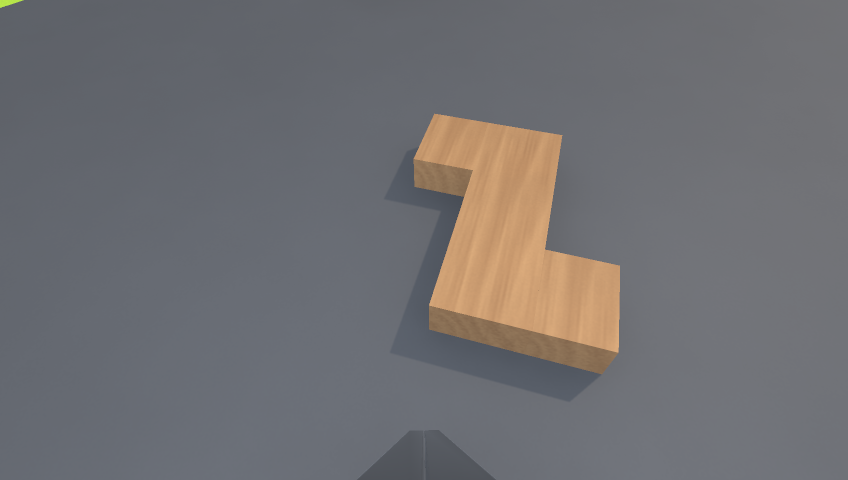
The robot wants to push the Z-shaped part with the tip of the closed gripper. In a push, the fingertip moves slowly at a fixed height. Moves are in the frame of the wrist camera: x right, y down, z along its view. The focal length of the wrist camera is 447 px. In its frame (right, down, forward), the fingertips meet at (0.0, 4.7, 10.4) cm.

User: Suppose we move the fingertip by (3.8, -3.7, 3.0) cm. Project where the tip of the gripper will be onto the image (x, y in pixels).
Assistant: (551, 271)

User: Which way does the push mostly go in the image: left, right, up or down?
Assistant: up

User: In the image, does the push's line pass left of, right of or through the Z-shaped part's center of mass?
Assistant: Right of it

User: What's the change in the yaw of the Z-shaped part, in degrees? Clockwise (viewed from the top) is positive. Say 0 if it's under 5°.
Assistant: -18
